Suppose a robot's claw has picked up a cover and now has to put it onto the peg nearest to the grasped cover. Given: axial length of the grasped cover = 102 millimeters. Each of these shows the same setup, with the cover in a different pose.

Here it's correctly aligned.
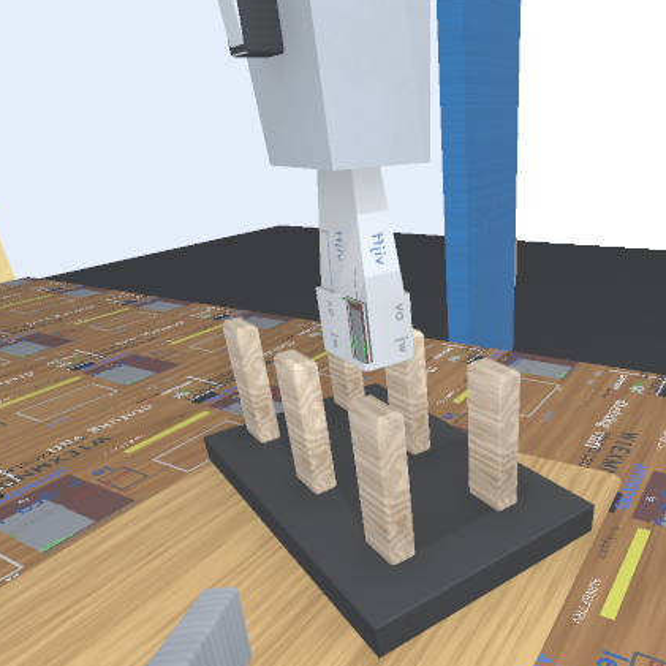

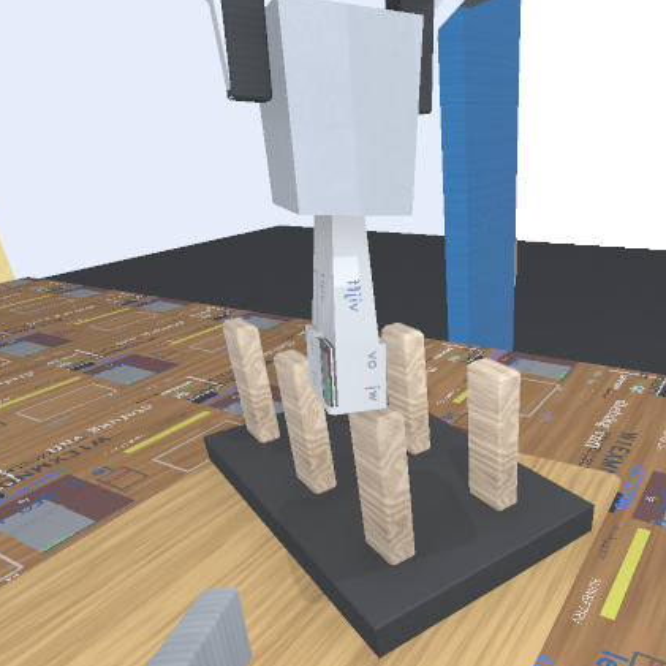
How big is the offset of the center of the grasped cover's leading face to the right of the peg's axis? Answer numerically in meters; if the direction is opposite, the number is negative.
-0.009
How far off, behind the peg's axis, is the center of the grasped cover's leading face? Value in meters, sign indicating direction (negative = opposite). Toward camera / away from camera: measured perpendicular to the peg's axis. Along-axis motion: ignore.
-0.009
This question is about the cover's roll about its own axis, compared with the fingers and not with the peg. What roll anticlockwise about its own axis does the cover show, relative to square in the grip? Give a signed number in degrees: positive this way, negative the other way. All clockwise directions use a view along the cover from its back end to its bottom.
0
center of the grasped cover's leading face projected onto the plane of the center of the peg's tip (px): (350, 419)

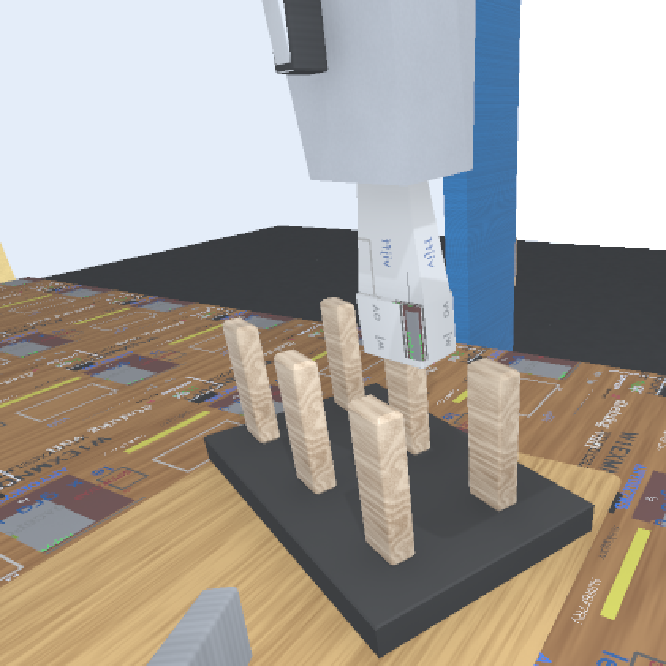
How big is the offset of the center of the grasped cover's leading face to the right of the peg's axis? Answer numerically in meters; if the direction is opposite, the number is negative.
0.014
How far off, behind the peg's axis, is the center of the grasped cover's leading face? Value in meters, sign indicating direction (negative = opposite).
0.010
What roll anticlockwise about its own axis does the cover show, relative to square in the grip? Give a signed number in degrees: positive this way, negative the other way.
14
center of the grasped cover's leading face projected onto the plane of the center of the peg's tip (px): (412, 391)

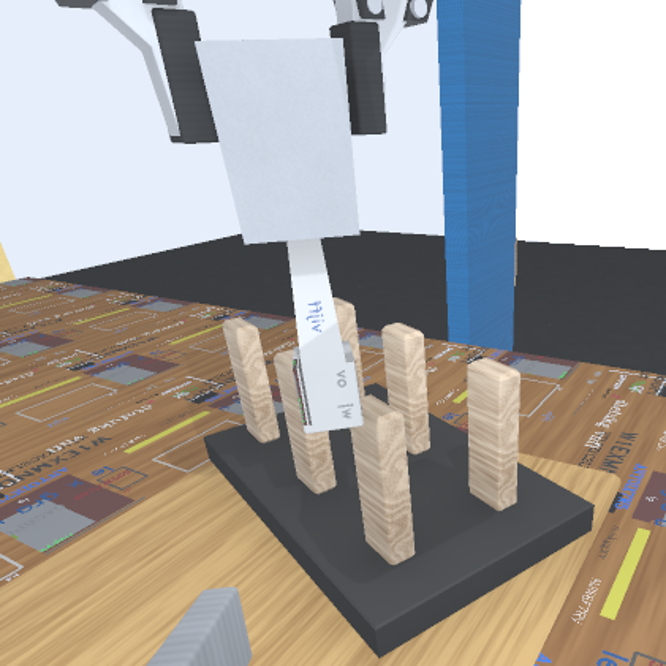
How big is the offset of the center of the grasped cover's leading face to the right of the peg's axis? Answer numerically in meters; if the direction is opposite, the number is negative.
-0.015
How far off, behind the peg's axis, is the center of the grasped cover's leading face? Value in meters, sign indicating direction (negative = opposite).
-0.007
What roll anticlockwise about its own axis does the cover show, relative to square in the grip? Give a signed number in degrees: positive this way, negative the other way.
-24
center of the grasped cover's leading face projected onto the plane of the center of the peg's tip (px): (333, 418)

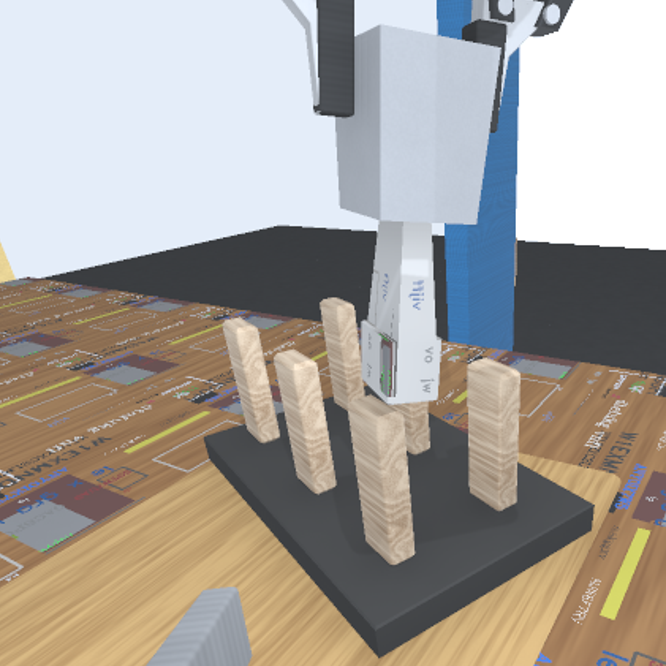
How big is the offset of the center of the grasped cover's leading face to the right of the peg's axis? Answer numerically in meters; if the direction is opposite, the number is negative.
0.009
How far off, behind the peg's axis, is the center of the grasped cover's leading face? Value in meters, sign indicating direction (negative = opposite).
0.003
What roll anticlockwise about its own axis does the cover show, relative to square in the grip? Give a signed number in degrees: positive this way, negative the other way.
6
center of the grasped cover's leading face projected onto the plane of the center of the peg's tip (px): (399, 399)

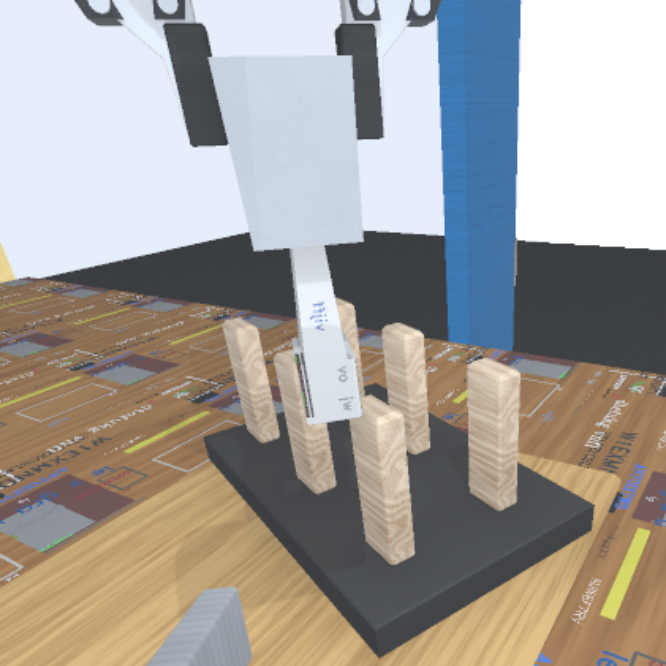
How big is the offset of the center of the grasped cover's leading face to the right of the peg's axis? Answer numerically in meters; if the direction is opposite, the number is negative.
-0.015
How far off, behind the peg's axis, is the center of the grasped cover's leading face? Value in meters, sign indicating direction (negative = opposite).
0.005
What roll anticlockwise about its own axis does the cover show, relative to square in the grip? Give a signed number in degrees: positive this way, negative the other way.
0
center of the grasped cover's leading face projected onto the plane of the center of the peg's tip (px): (330, 404)

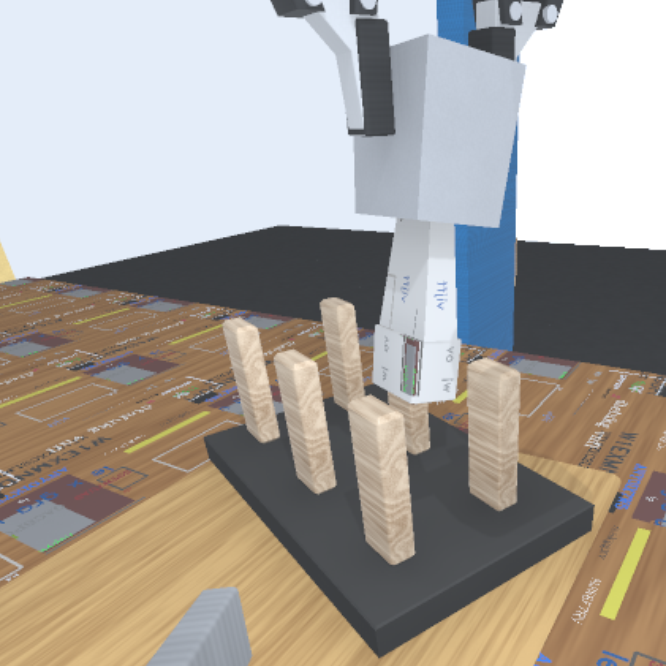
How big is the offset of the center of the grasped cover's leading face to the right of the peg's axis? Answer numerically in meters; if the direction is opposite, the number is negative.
0.014
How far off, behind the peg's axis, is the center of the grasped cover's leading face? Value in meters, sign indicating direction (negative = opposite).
0.005
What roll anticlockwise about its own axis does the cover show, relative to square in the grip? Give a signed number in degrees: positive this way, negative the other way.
-1
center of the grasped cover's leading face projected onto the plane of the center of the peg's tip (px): (413, 396)

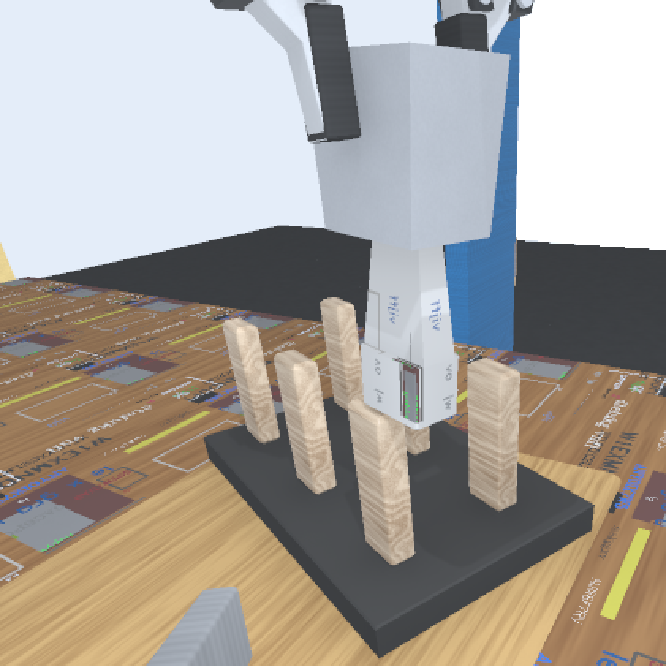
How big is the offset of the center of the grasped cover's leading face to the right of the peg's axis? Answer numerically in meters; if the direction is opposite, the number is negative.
0.012
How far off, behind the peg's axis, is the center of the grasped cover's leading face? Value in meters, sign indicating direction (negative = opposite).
-0.007
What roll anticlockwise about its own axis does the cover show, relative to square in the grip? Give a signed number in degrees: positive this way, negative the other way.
6
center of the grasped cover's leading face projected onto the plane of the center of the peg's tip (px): (409, 410)
